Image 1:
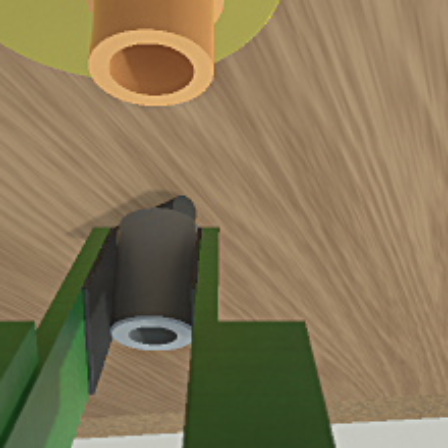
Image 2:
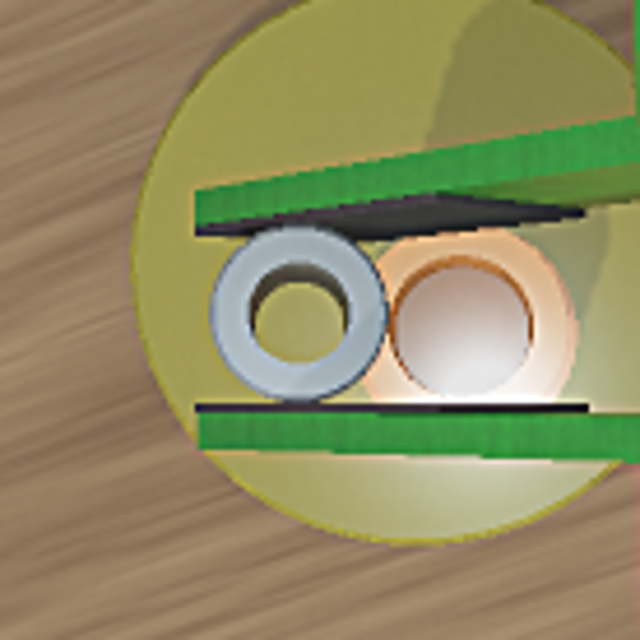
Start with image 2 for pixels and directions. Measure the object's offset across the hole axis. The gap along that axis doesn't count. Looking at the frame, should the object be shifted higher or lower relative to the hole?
Higher
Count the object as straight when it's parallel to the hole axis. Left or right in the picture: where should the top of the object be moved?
Left
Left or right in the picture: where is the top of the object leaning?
Right
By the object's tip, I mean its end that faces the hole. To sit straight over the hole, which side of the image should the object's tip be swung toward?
Right
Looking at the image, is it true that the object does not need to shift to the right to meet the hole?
No
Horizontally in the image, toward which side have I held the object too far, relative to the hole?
The left.
